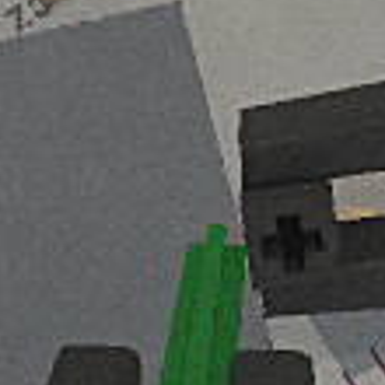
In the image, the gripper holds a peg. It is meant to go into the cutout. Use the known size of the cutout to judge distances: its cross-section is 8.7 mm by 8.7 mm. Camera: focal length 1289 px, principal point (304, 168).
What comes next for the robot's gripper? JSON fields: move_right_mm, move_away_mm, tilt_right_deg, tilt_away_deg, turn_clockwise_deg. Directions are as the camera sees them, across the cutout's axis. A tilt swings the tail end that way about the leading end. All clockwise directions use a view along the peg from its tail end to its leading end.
{"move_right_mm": 9.9, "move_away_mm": 2.4, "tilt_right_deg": 0, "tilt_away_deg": 1, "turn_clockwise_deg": -10}
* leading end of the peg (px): (217, 252)
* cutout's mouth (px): (291, 244)
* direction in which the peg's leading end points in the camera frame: [-0.01, -0.30, 0.95]
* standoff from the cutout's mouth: 10 mm
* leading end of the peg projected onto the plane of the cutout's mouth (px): (220, 224)
